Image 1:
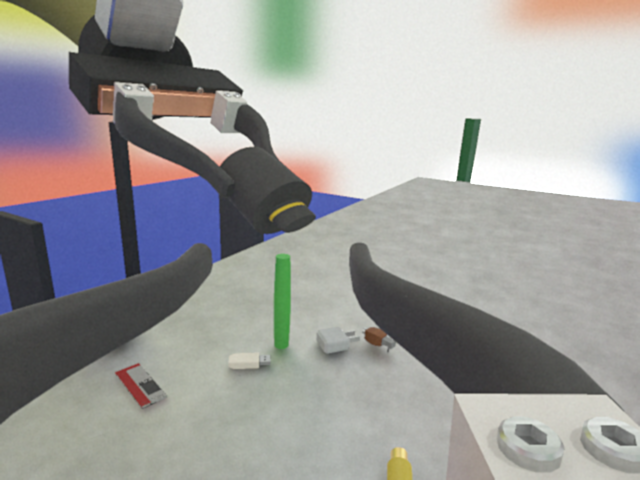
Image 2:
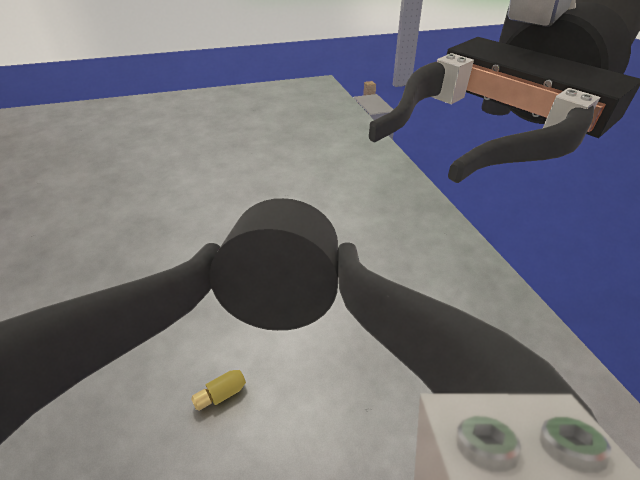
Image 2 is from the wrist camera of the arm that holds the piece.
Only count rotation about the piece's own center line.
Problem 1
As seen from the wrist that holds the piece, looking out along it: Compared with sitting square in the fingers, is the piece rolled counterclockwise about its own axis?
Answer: No
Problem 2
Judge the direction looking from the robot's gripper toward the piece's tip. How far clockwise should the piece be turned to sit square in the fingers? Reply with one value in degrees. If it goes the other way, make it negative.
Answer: -11
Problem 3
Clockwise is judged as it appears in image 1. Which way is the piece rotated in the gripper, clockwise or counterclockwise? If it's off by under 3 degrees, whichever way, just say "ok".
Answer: Counterclockwise
